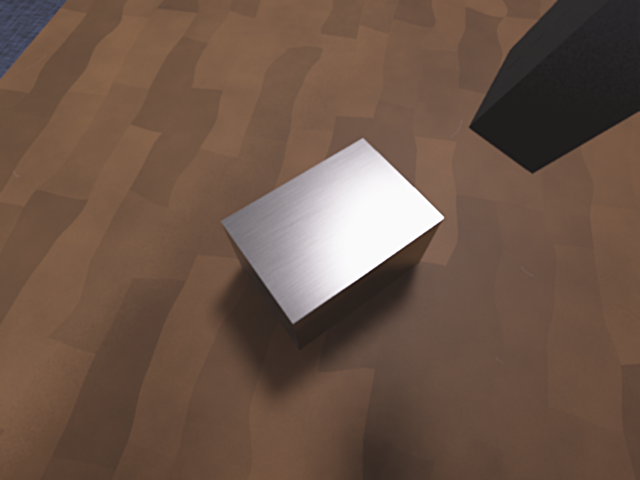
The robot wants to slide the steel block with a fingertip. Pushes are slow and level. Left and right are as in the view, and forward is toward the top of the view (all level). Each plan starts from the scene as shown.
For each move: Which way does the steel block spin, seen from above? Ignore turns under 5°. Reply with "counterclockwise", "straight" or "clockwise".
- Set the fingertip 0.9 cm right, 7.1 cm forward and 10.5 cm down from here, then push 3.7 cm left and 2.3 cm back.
counterclockwise
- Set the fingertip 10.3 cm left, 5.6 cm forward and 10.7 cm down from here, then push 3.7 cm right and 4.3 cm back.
counterclockwise
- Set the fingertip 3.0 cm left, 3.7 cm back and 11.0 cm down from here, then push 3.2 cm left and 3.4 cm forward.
clockwise
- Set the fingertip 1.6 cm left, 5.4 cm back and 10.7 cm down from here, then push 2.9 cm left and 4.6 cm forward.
clockwise
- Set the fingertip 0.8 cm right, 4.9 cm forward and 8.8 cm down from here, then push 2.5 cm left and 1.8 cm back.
straight
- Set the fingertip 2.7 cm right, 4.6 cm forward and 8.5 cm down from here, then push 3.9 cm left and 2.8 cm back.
clockwise
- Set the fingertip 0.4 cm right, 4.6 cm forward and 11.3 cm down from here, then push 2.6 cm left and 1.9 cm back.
straight
